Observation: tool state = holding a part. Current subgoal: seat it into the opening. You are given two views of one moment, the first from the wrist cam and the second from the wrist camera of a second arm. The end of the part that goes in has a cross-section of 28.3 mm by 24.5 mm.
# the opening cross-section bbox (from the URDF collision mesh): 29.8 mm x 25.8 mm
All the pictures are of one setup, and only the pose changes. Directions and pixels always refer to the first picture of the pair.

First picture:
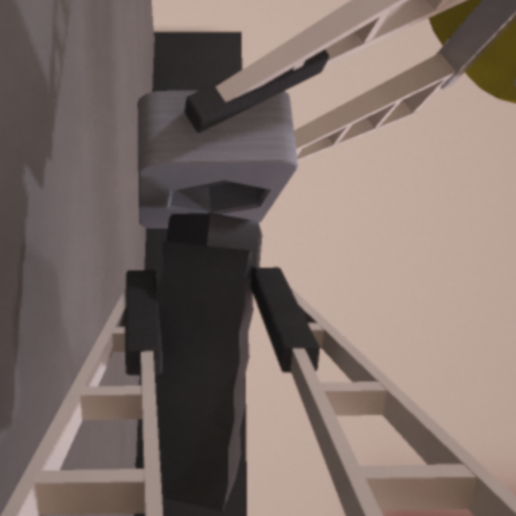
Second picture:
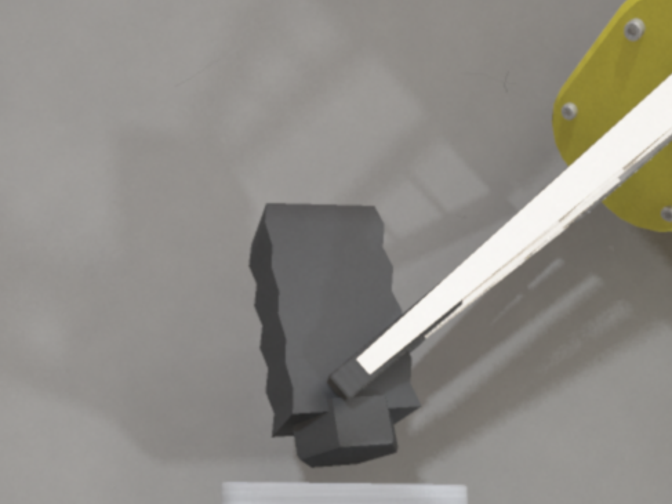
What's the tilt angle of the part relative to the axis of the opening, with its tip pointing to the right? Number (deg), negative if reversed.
9

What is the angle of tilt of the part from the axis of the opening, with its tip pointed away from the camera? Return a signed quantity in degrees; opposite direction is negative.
-7
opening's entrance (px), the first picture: (216, 199)
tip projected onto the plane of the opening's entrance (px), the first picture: (215, 196)
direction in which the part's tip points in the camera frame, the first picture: [0.13, -0.97, 0.20]

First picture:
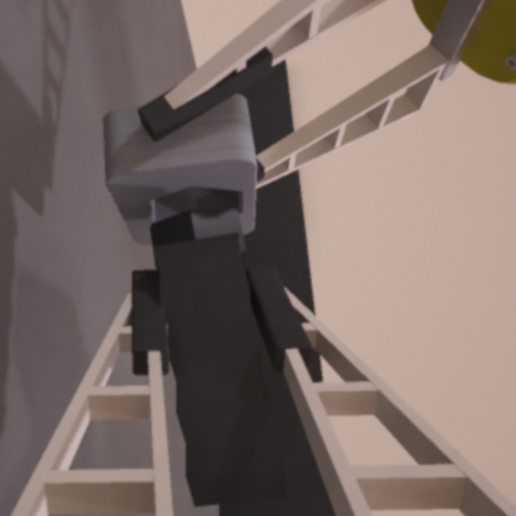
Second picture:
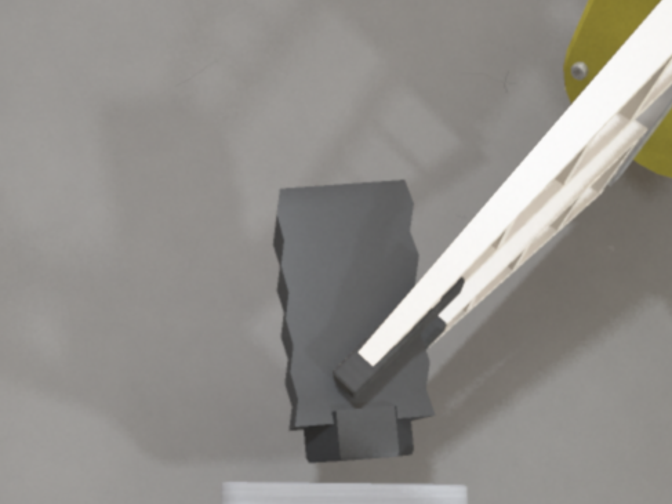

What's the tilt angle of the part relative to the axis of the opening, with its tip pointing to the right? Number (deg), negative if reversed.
-4

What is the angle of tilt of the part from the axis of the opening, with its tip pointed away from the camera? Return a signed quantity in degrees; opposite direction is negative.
-5
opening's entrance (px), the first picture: (195, 207)
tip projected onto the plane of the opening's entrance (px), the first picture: (193, 201)
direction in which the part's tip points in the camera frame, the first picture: [-0.12, -0.93, 0.34]

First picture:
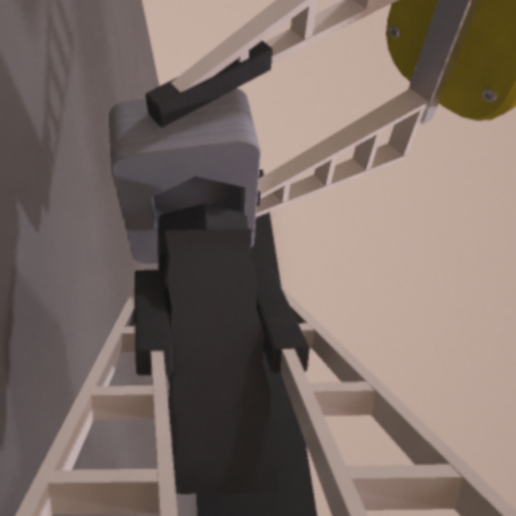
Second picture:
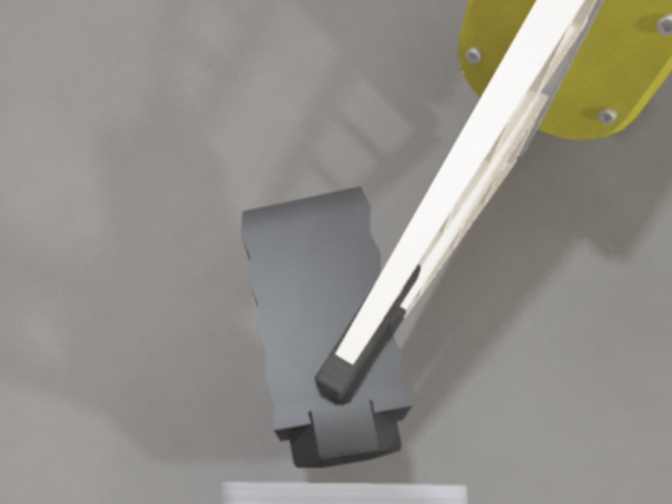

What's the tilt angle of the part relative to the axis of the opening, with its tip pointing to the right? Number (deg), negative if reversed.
4

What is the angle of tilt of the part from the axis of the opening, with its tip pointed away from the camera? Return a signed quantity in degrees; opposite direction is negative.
-9
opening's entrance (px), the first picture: (197, 209)
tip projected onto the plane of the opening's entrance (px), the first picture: (197, 205)
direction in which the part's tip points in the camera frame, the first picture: [-0.01, -0.89, 0.45]

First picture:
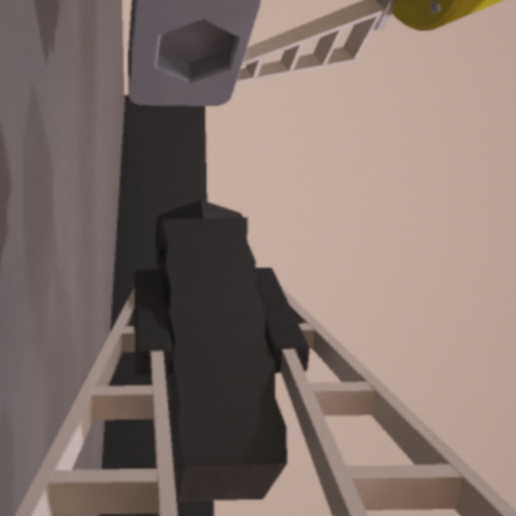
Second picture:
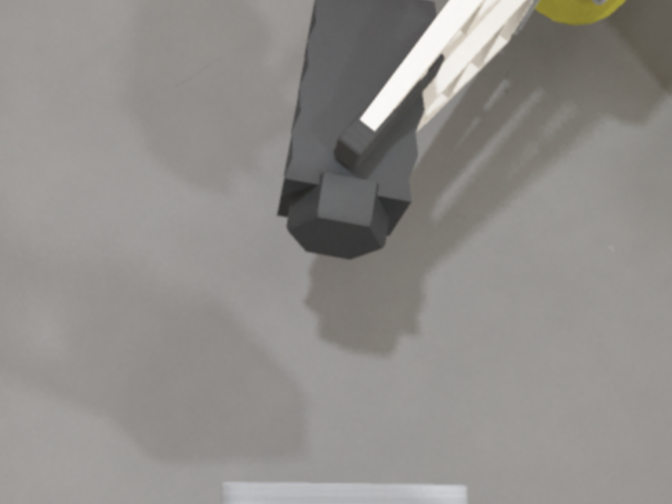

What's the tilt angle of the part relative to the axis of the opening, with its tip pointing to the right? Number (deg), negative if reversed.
-2

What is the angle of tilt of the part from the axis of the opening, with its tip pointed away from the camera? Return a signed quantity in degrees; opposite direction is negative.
9
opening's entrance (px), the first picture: (195, 53)
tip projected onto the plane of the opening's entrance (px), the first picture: (182, 53)
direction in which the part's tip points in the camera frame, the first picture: [-0.02, -0.78, 0.63]
